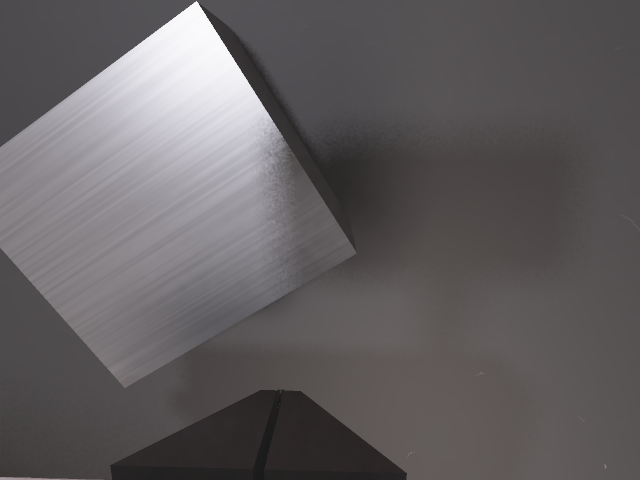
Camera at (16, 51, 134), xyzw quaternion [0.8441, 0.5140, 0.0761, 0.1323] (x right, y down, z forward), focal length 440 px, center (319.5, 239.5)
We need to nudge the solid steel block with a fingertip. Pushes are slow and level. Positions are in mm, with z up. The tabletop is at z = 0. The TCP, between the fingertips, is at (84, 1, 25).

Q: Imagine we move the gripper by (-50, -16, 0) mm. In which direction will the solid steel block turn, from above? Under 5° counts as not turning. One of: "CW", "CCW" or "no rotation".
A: CW

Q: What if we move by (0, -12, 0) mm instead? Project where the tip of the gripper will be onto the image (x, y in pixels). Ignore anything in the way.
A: (245, 413)

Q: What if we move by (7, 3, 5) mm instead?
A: (299, 423)

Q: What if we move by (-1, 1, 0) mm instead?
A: (282, 394)

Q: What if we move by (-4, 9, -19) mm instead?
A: (304, 341)
